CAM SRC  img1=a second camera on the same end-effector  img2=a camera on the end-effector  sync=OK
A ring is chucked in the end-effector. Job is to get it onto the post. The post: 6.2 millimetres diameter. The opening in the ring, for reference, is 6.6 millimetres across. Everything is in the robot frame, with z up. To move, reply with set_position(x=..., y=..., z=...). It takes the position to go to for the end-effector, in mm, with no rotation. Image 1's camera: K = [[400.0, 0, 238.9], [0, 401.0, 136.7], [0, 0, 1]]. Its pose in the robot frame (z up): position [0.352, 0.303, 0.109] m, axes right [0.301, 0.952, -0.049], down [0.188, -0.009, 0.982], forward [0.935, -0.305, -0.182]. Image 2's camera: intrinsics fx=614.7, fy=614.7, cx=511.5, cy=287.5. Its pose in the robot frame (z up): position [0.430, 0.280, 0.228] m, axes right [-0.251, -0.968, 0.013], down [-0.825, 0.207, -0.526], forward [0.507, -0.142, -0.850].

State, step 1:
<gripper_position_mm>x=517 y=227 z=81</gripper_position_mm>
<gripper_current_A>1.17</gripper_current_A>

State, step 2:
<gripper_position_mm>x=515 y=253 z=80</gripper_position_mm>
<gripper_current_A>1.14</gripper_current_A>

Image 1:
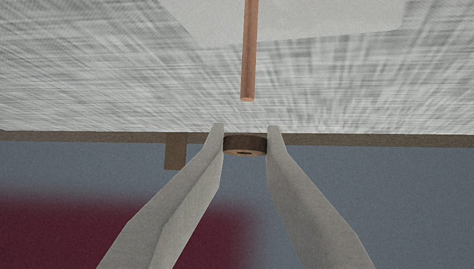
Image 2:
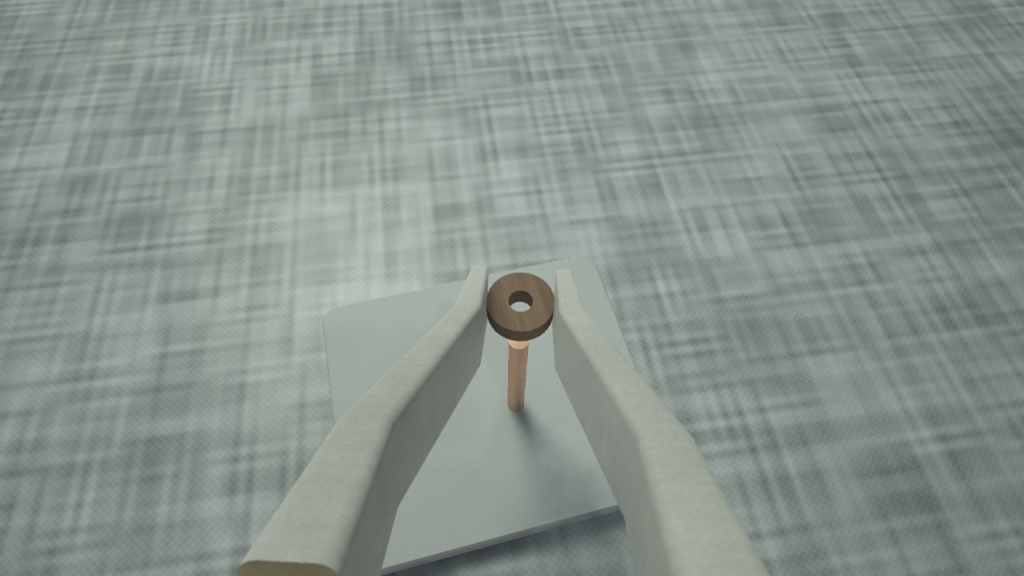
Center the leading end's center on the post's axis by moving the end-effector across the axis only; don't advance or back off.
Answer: set_position(x=515, y=253, z=80)
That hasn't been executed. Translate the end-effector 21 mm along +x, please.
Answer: set_position(x=536, y=253, z=80)
